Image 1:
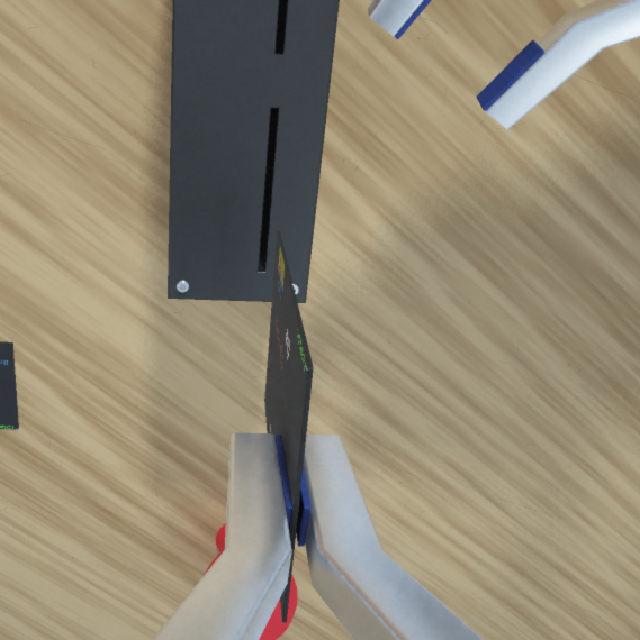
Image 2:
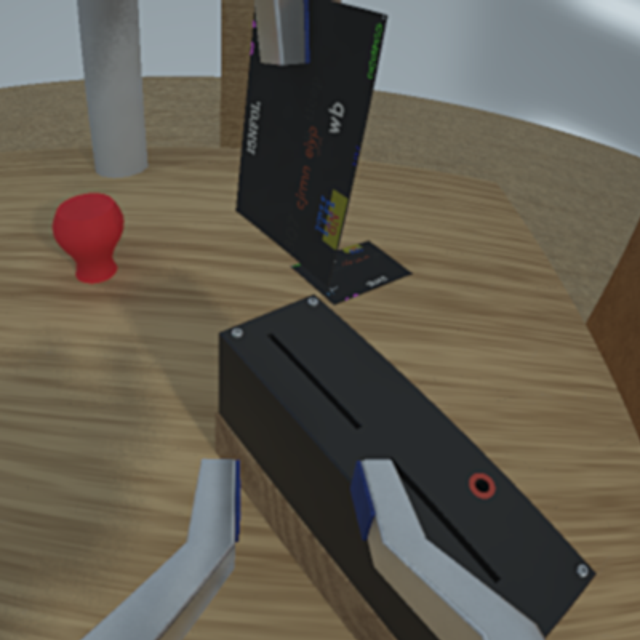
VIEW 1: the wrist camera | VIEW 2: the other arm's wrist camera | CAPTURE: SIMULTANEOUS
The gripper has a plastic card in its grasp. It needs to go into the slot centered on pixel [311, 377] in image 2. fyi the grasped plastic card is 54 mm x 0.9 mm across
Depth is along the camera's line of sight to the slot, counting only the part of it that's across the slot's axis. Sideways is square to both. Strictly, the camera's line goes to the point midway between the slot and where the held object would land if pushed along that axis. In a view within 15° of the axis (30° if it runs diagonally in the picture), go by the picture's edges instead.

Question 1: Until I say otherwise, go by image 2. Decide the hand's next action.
Tilt the plastic card's back end 3.2° left, pivoting on its tip. Shift the plastic card 18.6 mm right and 21.3 mm towards the camera. Then push it straight in.
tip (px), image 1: (271, 320)
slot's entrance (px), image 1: (268, 194)
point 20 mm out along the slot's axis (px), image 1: (274, 208)
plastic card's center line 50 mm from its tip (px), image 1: (282, 404)
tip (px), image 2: (278, 245)
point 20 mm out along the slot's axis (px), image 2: (319, 338)
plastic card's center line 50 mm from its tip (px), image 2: (298, 110)
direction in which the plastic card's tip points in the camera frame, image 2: [-0.07, 0.68, 0.73]
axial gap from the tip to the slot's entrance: 42.2 mm
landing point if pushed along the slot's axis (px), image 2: (270, 332)
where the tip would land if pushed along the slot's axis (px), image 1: (259, 272)

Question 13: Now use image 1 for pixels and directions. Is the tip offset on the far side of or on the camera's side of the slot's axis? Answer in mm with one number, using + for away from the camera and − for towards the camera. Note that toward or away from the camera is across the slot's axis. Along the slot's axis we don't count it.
+26.0

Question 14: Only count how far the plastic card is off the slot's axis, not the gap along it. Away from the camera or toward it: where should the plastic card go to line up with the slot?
Toward it
